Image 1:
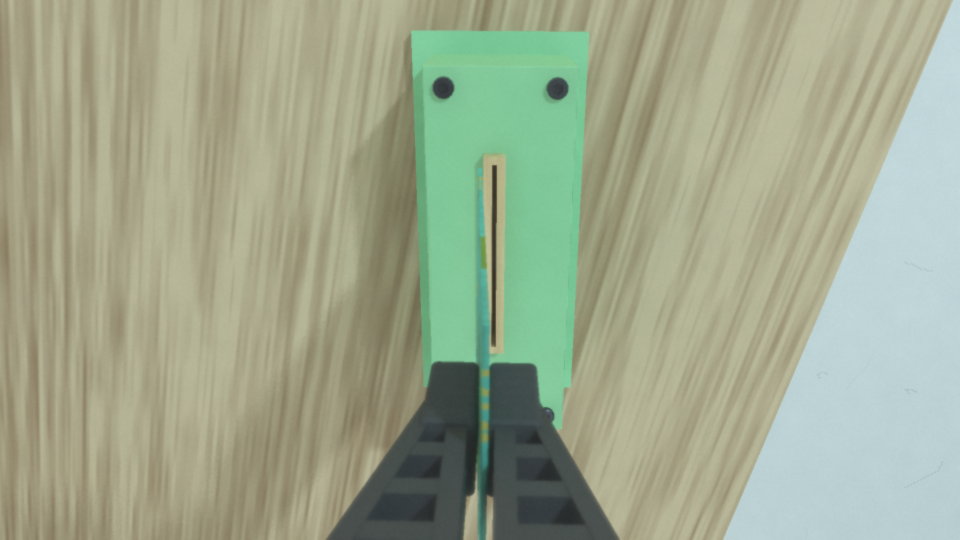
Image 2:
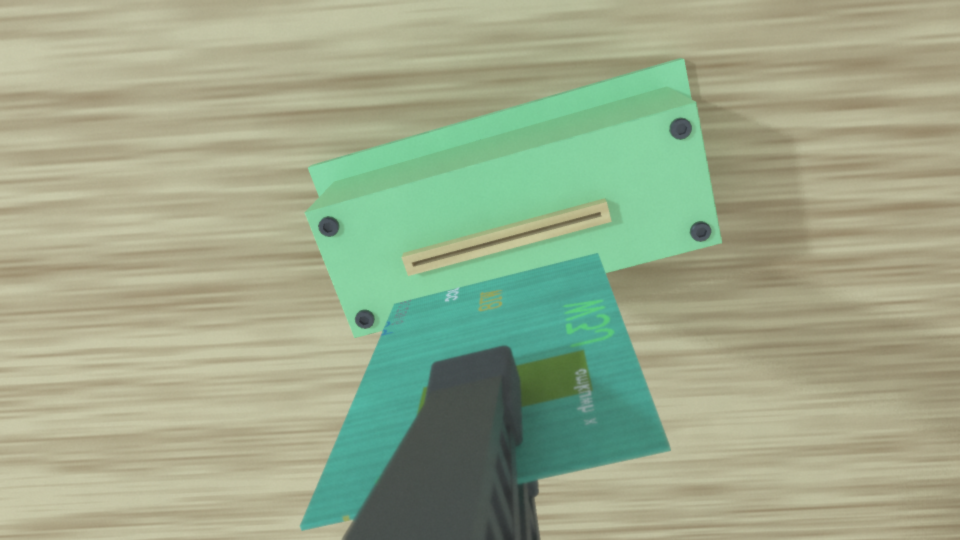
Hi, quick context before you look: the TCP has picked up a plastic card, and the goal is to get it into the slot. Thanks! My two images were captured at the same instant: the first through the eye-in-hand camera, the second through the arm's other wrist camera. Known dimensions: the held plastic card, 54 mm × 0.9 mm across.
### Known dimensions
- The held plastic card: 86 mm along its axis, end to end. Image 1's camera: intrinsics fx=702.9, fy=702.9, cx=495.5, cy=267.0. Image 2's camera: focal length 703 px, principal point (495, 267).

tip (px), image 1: (478, 271)
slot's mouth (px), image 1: (493, 260)
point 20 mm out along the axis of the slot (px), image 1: (493, 288)
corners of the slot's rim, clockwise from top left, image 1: (491, 168), (497, 168), (495, 344), (491, 344)
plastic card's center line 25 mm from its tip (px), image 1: (479, 313)
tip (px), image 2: (494, 279)
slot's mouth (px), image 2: (505, 239)
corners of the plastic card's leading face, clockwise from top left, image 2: (399, 302), (592, 253), (593, 257), (400, 305)
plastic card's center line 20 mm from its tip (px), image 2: (492, 309)
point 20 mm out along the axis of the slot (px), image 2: (505, 265)
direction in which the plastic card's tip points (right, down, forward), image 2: [0.02, -0.33, 0.94]
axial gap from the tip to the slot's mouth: 18.2 mm
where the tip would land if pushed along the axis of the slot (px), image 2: (495, 255)
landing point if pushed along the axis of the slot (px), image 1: (480, 247)
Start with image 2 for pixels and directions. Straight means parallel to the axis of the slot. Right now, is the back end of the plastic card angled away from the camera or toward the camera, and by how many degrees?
Toward the camera, 2 degrees
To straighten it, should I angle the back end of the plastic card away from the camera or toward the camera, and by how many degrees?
Away from the camera, 2 degrees
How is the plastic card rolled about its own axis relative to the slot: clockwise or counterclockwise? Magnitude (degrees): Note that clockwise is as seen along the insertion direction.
1° clockwise
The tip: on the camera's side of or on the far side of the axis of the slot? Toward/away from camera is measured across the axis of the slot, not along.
far side
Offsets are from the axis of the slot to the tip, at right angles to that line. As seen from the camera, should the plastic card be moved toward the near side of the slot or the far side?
near
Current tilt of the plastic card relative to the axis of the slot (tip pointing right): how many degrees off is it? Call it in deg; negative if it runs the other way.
1
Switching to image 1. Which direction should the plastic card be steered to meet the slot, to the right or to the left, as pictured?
It should be steered to the right.
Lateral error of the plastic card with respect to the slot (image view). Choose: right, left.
Left
